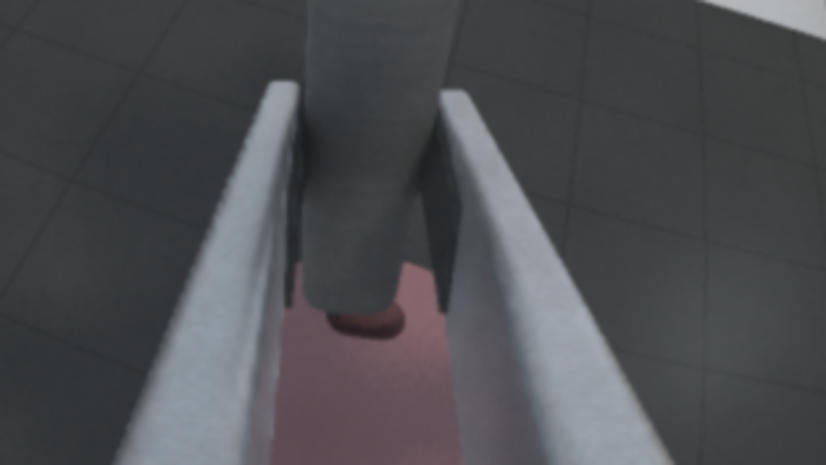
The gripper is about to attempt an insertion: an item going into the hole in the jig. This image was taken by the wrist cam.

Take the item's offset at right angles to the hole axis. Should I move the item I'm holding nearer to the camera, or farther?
I should move it farther.
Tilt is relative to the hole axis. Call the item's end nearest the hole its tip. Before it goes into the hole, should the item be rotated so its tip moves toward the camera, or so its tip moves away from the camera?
It should be rotated so its tip moves toward the camera.
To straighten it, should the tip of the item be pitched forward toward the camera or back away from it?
The tip should be pitched forward toward the camera.
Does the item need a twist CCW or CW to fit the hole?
It needs a 4° twist CW.
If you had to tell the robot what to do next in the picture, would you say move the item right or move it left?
I'd say move it right.
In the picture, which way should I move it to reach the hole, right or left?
right
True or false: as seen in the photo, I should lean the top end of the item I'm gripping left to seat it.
False
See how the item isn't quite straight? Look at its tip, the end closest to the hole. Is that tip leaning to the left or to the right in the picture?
Right
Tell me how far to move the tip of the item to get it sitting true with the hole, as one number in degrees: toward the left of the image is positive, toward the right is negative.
4°
